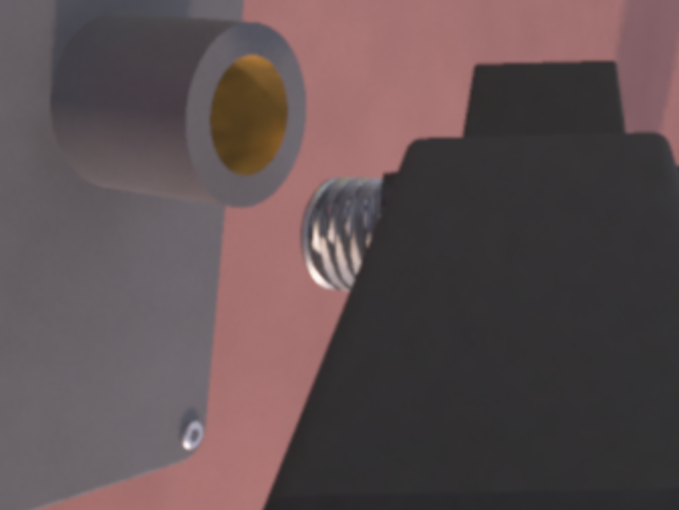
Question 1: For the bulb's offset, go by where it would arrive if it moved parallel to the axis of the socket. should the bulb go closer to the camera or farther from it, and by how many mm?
closer to the camera, 3.2 mm
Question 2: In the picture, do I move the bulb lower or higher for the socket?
Move it higher in the picture.
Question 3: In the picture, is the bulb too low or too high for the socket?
It's too low in the picture.
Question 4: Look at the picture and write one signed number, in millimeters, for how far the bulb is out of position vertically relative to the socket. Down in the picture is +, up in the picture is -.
+15.4 mm
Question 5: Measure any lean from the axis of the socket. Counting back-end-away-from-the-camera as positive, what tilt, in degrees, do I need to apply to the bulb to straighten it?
3 degrees
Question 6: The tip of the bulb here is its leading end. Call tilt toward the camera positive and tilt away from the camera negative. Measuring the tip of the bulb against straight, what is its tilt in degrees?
-3°
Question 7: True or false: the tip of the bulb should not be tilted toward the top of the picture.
False
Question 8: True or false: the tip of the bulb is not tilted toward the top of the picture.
True
